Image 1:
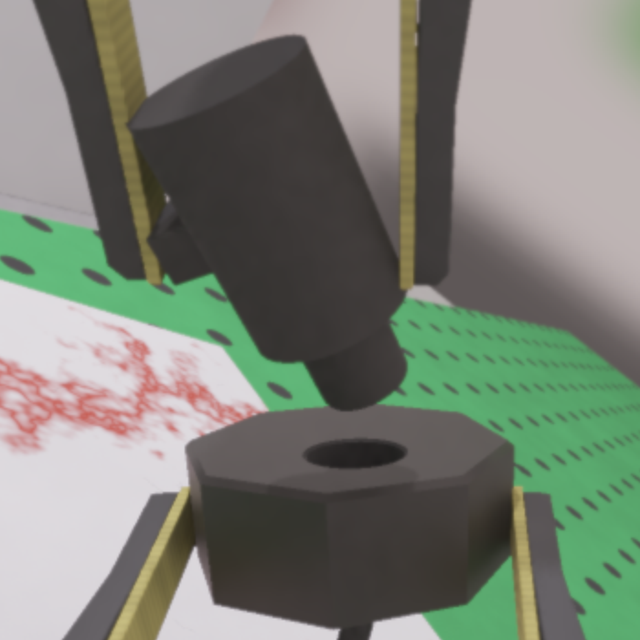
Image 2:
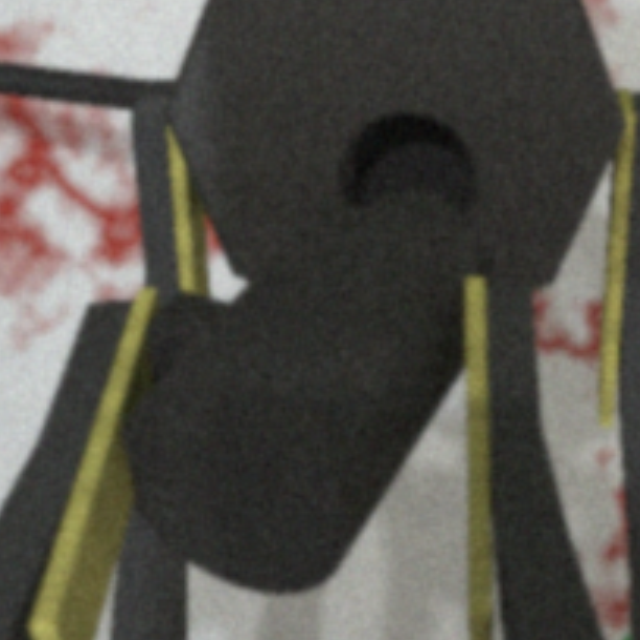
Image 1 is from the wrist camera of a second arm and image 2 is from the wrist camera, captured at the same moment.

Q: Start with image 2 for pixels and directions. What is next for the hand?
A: Tilt the gripped fitting's tail end 19 degrees right and 21 degrees up in the image, pivoting on its leading end. Move the gripped fitting 2.0 mm left and 3.7 mm up in the image. Then guide it straight in.
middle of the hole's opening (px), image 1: (355, 452)
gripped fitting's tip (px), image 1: (366, 382)
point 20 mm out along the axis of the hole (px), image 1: (348, 284)
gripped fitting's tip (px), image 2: (423, 241)
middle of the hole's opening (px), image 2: (407, 181)
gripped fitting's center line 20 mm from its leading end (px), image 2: (321, 377)
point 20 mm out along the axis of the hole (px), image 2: (389, 220)
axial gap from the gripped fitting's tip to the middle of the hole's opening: 9.5 mm
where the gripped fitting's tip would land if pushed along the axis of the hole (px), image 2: (429, 222)
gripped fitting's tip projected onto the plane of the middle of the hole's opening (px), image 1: (369, 461)
